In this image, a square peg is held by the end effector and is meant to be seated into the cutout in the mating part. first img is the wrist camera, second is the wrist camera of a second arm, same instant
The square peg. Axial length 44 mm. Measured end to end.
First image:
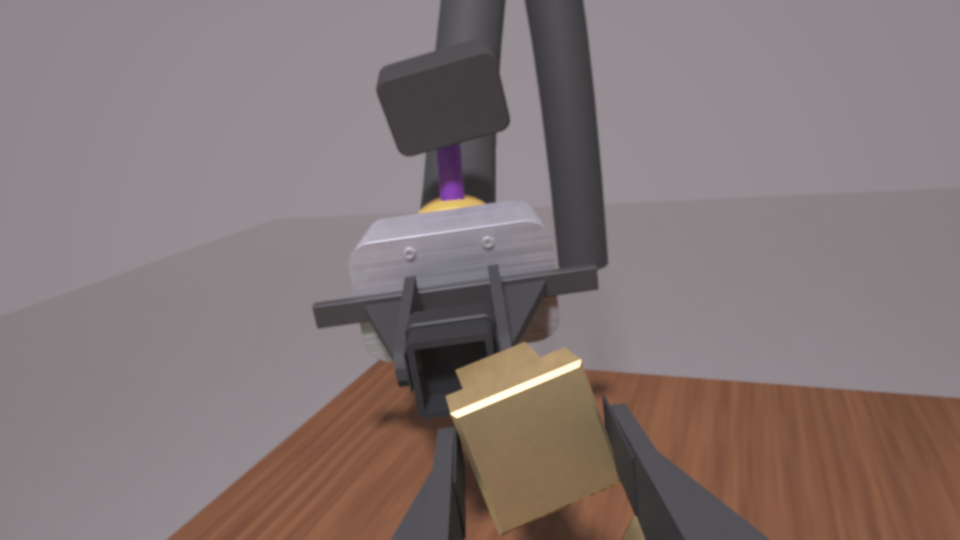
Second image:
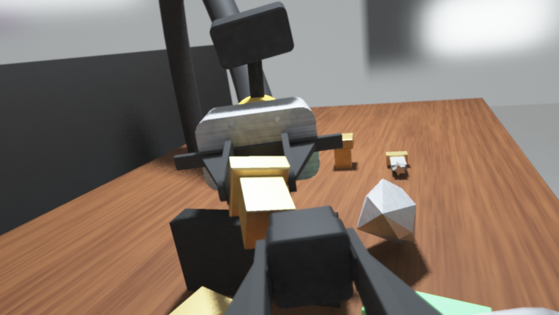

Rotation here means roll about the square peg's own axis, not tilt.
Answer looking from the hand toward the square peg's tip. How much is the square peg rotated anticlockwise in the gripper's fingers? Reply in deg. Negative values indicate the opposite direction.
12

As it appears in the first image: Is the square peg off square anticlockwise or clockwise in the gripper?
anticlockwise

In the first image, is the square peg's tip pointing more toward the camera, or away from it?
away
